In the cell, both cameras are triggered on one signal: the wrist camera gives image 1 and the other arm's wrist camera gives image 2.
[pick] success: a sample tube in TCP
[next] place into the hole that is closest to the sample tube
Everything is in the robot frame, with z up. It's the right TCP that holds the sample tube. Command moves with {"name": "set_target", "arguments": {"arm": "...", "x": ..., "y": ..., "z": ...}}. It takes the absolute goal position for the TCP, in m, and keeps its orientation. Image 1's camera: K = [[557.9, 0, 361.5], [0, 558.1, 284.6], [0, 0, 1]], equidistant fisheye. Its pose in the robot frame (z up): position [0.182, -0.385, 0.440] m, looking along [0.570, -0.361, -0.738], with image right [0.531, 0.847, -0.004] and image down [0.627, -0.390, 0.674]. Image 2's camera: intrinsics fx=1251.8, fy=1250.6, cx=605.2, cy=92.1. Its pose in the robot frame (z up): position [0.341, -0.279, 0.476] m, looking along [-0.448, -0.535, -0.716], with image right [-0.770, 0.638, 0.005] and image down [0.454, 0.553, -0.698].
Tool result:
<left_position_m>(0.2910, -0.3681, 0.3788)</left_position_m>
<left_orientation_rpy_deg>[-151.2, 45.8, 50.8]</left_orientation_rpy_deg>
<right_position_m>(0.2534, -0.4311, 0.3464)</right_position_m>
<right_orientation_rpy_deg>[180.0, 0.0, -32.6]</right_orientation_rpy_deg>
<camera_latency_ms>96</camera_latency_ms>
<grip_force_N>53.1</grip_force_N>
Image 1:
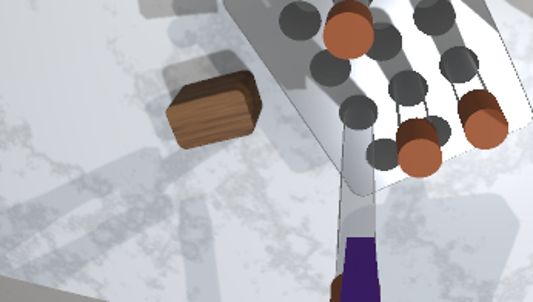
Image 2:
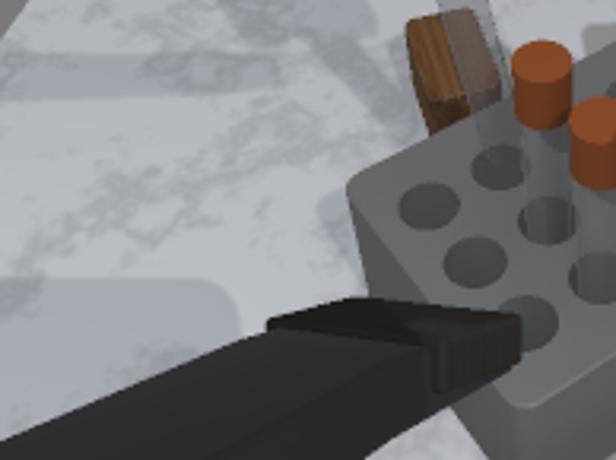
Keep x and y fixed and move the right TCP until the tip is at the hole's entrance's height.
{"name": "set_target", "arguments": {"arm": "right", "x": 0.2534, "y": -0.4311, "z": 0.3415}}
